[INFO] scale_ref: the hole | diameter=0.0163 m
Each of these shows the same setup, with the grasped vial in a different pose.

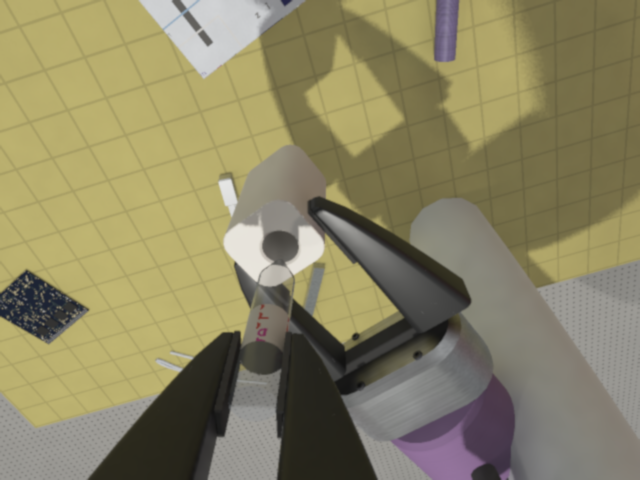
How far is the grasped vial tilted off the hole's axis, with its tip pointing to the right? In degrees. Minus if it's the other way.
1

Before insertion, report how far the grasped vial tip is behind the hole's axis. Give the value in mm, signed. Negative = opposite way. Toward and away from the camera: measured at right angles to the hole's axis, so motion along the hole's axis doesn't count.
1.9

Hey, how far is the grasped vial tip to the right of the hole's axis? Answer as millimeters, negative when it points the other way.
1.0

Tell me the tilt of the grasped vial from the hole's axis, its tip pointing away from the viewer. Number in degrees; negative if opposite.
-1
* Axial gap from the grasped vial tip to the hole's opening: 8.7 mm

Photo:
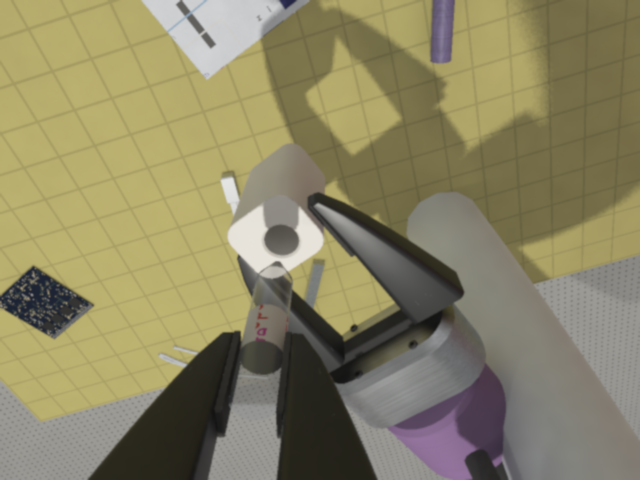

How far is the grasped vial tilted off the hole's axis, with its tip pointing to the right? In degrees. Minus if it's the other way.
0

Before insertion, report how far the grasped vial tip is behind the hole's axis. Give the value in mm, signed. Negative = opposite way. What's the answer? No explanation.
0.0

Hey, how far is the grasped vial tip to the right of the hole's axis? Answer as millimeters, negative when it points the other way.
0.0

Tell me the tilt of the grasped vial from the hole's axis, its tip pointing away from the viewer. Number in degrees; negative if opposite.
0
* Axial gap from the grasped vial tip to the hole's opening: 20.0 mm

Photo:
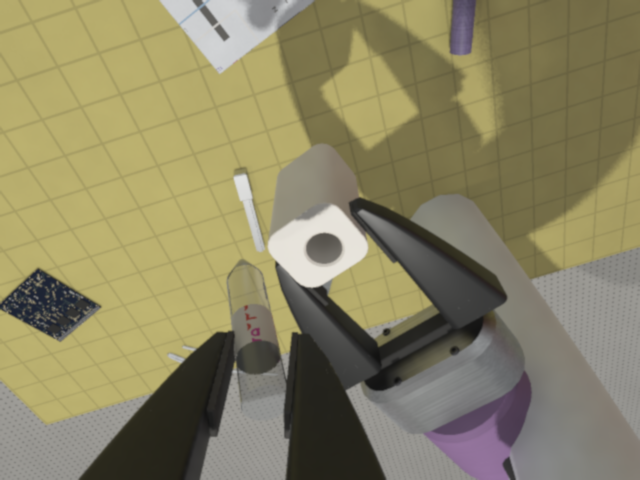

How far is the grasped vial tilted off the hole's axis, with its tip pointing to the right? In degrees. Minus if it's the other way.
-12

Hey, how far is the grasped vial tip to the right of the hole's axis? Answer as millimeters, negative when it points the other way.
-34.6
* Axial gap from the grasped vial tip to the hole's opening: 10.6 mm

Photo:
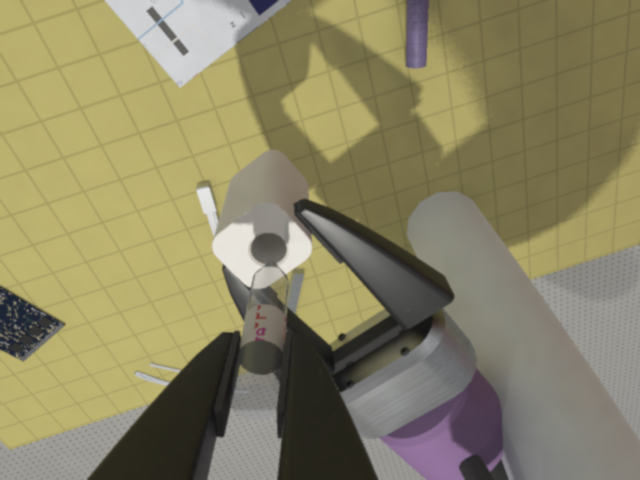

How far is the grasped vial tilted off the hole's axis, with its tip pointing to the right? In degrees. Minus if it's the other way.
2

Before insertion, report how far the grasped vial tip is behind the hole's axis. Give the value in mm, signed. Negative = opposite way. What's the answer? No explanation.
0.5

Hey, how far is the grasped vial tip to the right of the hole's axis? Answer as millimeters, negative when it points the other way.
2.2

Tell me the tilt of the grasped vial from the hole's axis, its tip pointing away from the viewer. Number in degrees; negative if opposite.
-1
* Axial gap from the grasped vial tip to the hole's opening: 11.4 mm

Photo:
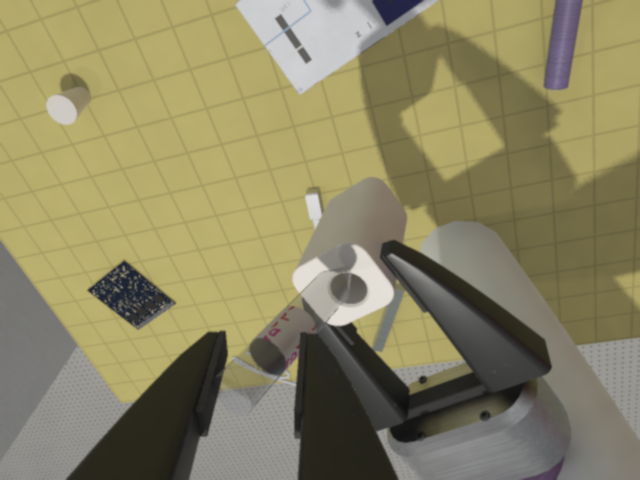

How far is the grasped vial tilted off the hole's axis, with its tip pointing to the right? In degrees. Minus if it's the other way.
16

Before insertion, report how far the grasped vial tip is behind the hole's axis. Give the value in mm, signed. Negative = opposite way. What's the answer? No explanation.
-10.7

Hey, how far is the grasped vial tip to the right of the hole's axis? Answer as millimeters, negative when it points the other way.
-2.9

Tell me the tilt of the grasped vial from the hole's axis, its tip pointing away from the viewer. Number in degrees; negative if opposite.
-5
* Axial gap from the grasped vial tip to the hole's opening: 2.0 mm

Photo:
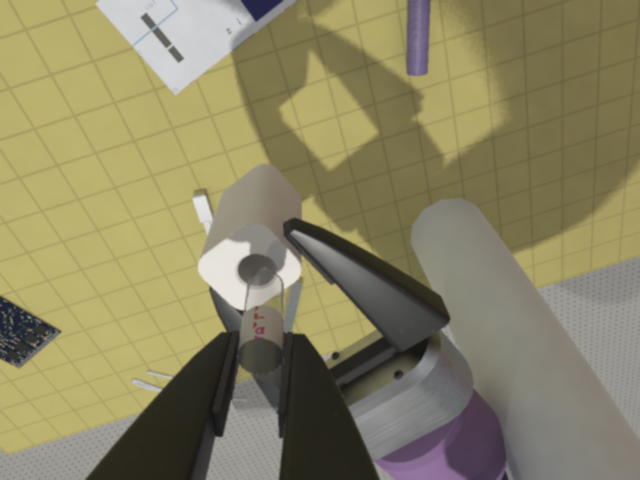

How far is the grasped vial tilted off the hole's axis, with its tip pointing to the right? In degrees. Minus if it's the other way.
-1

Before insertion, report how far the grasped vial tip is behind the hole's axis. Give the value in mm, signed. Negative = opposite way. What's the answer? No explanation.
-1.6

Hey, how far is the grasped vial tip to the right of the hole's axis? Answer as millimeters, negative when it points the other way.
4.3

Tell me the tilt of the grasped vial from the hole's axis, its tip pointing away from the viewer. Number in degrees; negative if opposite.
3
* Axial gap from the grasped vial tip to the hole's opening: 0.2 mm

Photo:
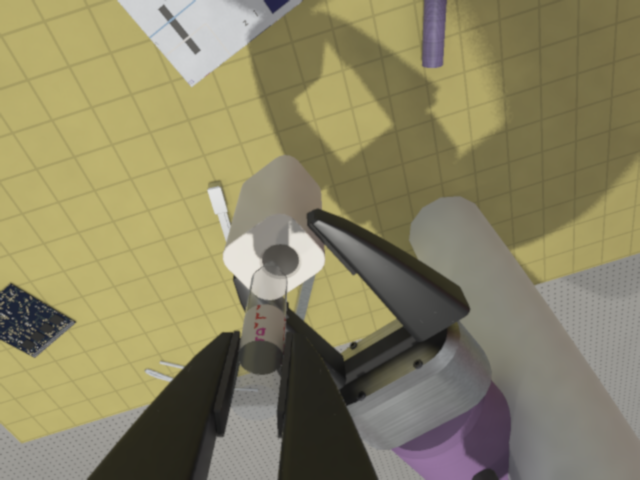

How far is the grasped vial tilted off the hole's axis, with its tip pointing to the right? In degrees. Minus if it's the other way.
0

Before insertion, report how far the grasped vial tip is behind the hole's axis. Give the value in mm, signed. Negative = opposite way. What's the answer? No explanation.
-0.9

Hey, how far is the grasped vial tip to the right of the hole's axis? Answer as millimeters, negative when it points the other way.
-3.8

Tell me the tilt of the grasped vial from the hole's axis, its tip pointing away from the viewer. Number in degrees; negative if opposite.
0
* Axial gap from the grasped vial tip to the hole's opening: 4.4 mm

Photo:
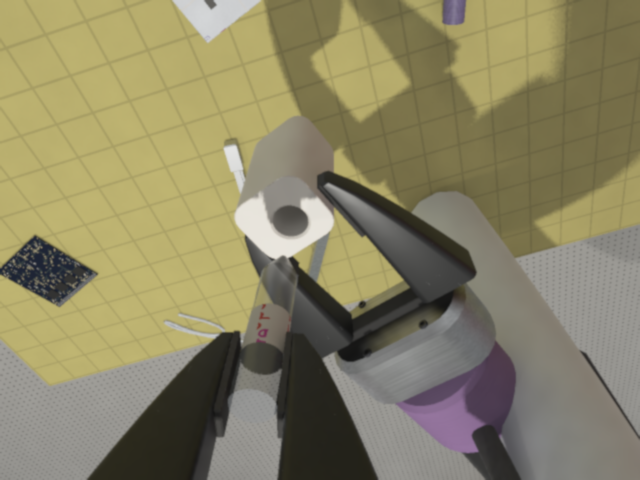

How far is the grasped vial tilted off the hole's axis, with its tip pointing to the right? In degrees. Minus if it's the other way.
2

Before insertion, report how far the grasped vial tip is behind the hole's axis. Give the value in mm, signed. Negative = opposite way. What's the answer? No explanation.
6.7

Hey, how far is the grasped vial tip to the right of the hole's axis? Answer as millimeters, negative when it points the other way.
-1.0

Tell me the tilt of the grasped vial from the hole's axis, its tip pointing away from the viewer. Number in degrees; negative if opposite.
1
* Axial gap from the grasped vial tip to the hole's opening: 18.5 mm
